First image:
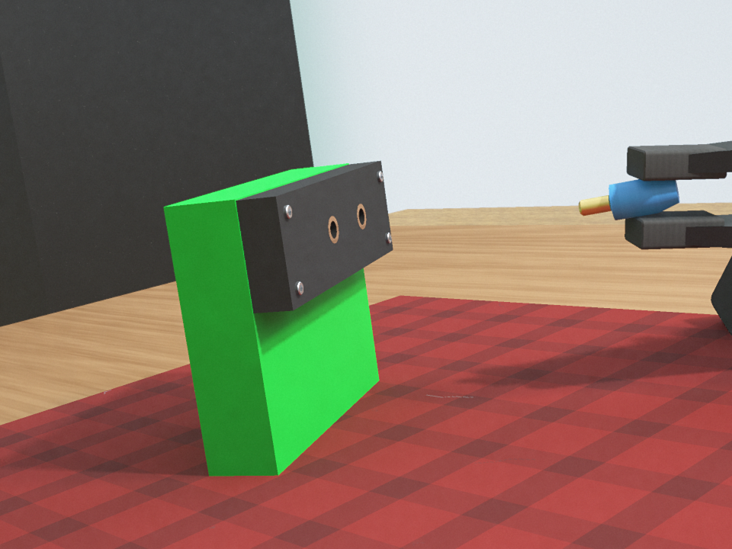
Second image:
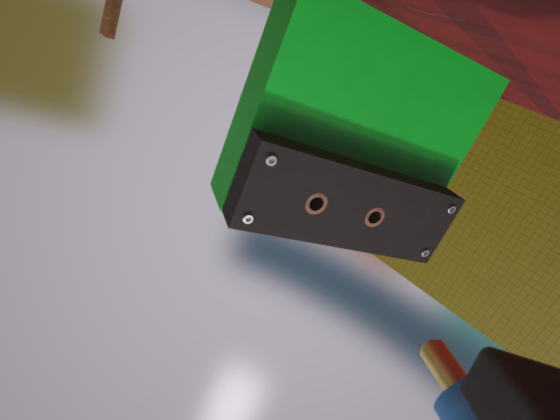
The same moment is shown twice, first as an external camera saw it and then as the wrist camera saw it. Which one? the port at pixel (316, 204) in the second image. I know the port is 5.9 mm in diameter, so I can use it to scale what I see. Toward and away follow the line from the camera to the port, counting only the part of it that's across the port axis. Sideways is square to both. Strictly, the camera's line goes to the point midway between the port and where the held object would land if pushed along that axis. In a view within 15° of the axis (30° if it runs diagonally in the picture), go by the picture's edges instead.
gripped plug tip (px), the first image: (579, 208)
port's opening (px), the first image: (361, 216)
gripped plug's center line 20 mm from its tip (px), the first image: (639, 197)
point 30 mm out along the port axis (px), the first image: (443, 208)
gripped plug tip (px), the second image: (429, 345)
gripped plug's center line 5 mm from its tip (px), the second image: (444, 366)
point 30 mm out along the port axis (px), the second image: (352, 249)
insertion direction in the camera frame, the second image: [-0.31, -0.48, 0.82]
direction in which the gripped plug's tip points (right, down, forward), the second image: [-0.27, -0.55, 0.79]
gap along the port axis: 74.8 mm
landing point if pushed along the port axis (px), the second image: (302, 186)
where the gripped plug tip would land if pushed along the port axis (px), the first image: (371, 227)

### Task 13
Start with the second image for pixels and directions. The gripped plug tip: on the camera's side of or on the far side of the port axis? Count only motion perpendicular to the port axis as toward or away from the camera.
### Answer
camera's side

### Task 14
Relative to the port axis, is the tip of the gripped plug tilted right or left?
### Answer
right

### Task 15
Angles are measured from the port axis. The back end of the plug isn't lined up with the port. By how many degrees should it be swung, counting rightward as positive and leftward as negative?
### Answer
+4.3°

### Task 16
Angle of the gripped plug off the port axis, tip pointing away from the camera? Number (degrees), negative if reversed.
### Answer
-2.3
